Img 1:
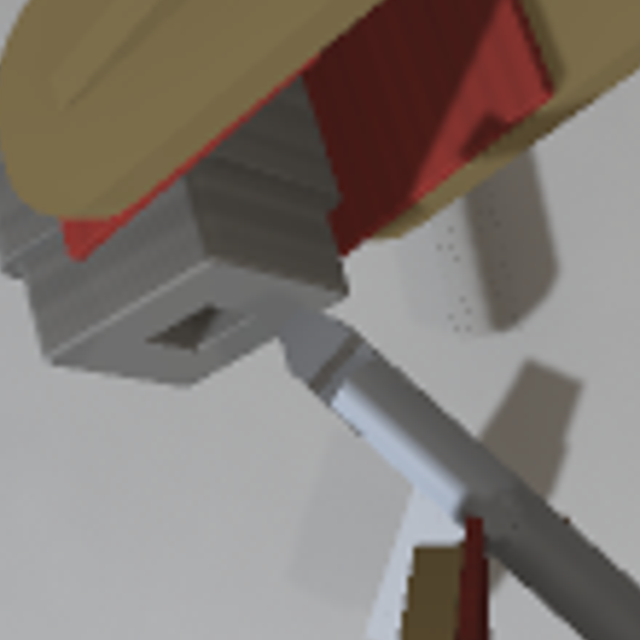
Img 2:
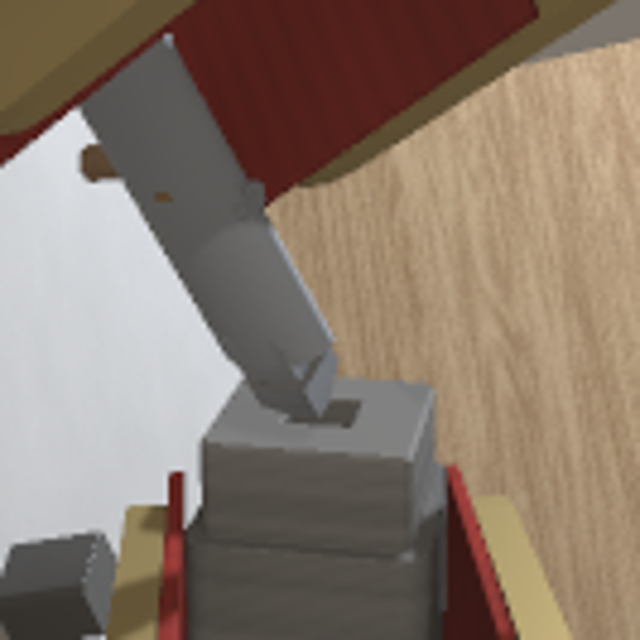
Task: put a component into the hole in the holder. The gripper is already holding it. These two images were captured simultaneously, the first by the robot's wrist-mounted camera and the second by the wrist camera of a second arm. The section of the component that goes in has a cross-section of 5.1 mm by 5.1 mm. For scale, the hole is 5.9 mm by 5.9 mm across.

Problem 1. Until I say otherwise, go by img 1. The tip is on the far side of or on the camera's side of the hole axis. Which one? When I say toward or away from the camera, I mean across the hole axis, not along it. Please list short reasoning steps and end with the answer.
Img 1: tip at (290, 321), hole at (202, 328)
Img 2: tip at (314, 408), hole at (322, 411)
Let g be the gap along the axis, d the offset away from img 1's camera, and s the offset to the right in img 1
s ≈ 6.4 mm
In img 1 it looks 1.3 mm out along the axis: 0.93 g + 0.37 d - 0.01 s = 1.3
In img 2 it looks -0.6 mm across the axis (right is positive): -0.73 d - 0.69 s = -0.6
Solving: g = 3.5 mm, d = -5.2 mm
=> Camera's side
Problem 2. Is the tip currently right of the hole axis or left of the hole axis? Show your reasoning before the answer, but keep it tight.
Tip at (290, 321), hole at (202, 328)
Gap along the axis ≈ 3.5 mm
Pushed straight in, it lands at (277, 279)
Its miss has a component of 86.1 px right
Scale that way ≈ 13.4 px/mm
Offset = 86.1 / 13.4 = 6.4 mm
=> Right
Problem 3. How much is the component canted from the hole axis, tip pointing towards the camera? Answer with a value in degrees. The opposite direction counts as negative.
4
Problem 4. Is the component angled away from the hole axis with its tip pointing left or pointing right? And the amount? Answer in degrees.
Left, 30 deg
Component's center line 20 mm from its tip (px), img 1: (488, 500)
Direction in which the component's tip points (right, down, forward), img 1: [-0.75, -0.63, 0.20]
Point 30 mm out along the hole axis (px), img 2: (318, 71)
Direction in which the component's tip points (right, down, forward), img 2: [0.42, 0.78, 0.46]
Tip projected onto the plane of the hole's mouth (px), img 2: (314, 449)
